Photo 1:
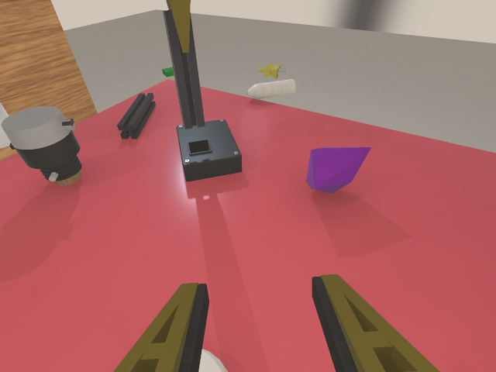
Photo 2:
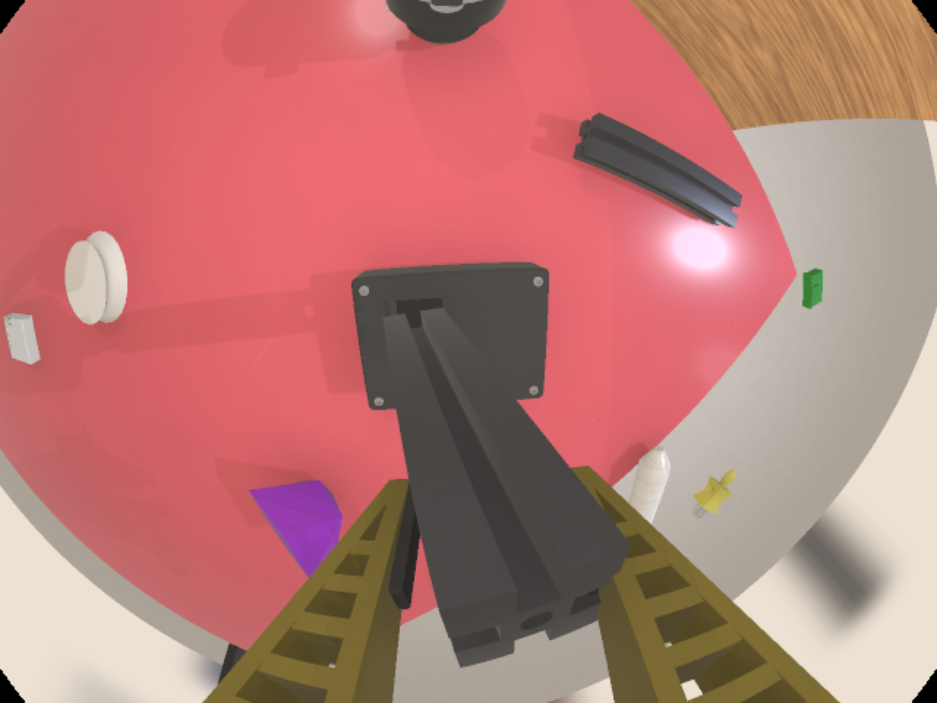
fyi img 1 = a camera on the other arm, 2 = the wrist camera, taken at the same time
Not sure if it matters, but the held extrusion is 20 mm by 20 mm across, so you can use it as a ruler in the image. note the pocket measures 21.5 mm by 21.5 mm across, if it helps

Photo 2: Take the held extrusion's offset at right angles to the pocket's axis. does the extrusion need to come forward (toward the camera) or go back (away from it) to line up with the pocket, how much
back, 2.5 mm
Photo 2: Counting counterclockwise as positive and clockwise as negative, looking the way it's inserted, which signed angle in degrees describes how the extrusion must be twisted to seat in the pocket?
-3°
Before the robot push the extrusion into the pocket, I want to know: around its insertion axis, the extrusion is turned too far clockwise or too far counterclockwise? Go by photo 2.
Too far counterclockwise
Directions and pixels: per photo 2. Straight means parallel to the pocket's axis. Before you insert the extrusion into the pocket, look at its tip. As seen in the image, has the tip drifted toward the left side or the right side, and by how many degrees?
The left side, 9 degrees
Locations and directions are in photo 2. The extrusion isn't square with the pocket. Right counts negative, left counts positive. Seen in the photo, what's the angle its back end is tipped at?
-9°
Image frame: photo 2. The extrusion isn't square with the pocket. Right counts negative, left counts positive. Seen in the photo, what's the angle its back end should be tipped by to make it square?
9°
